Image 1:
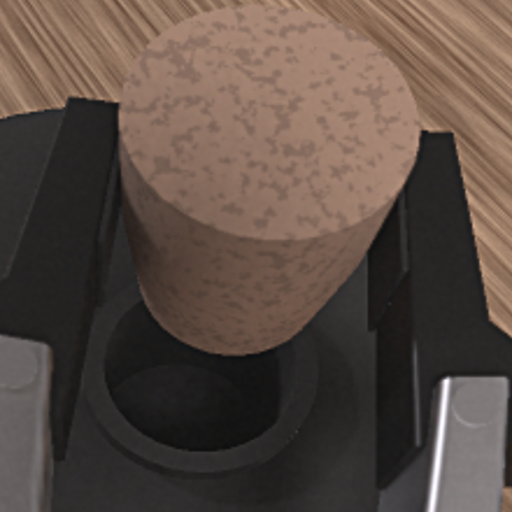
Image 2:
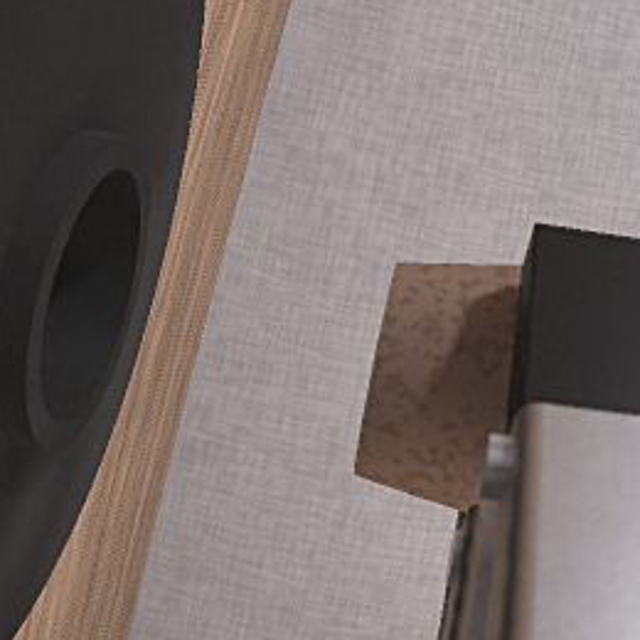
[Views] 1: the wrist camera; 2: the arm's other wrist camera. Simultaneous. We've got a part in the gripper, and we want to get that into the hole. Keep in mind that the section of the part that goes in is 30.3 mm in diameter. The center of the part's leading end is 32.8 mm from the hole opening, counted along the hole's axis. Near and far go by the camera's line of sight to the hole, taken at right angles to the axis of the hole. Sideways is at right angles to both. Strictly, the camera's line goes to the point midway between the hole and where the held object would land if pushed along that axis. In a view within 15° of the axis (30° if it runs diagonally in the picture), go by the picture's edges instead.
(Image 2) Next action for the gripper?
It's lined up and straight, so guide it straight in.
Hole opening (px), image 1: (201, 365)
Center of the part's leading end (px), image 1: (231, 274)
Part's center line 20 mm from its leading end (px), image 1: (251, 195)
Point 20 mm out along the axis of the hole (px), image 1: (218, 313)
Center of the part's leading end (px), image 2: (376, 368)
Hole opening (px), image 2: (94, 297)
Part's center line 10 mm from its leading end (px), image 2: (465, 384)
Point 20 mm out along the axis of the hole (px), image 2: (263, 342)
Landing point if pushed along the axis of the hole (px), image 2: (94, 298)
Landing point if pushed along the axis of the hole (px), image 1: (202, 365)
